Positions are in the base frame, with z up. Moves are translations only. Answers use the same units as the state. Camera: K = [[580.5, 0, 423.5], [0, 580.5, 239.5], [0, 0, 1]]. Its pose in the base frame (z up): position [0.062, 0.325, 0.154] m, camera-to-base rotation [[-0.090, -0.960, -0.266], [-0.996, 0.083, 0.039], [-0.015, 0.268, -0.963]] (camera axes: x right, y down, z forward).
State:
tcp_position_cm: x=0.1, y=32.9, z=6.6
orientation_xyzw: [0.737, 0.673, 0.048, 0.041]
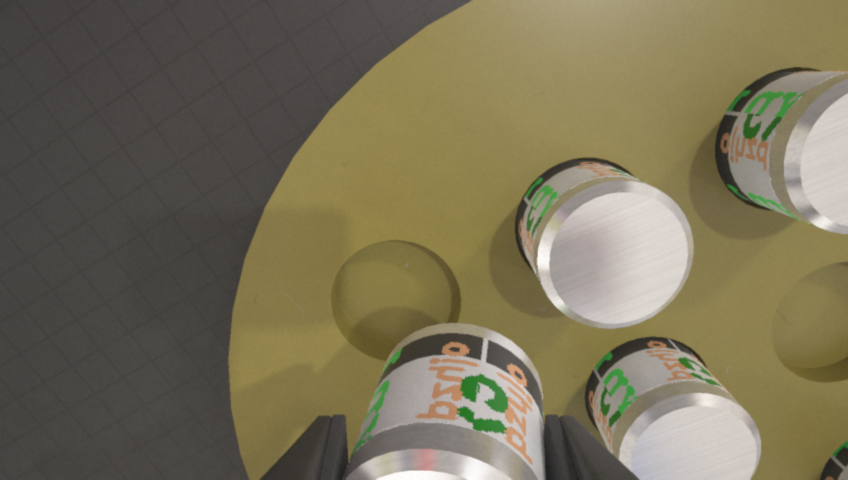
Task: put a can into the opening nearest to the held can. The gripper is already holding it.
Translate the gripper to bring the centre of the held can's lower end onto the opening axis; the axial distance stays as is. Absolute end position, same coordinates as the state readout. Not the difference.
x=0.6, y=34.4, z=6.6

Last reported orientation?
[0.737, 0.673, 0.048, 0.041]

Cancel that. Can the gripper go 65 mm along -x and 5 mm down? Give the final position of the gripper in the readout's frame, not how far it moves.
x=-6.4, y=32.9, z=6.1
